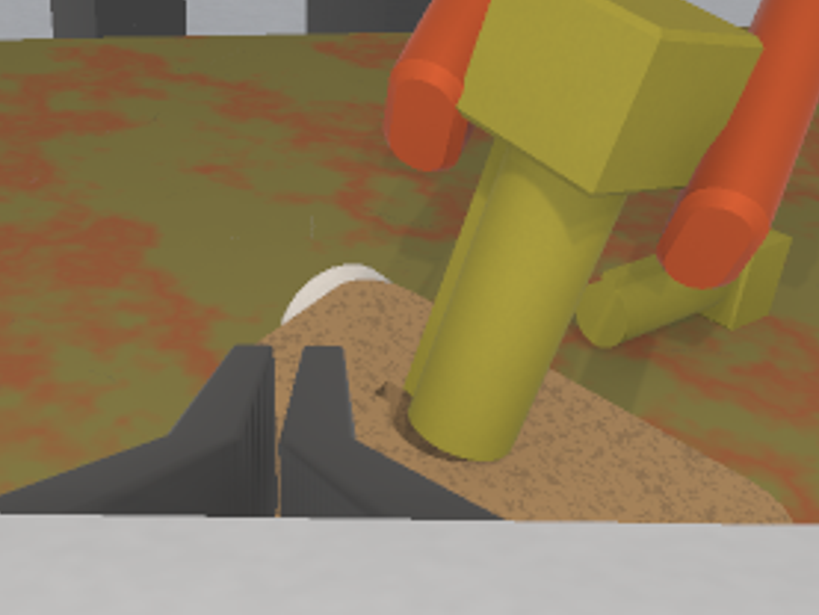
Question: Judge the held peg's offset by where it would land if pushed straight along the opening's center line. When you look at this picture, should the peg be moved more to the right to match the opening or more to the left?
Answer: left
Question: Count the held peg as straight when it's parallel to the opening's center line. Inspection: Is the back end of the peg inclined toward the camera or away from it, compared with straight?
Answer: The back end is inclined 6° away from the camera.
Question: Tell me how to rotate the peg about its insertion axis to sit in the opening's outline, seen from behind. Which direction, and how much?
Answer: Counterclockwise, 20 degrees
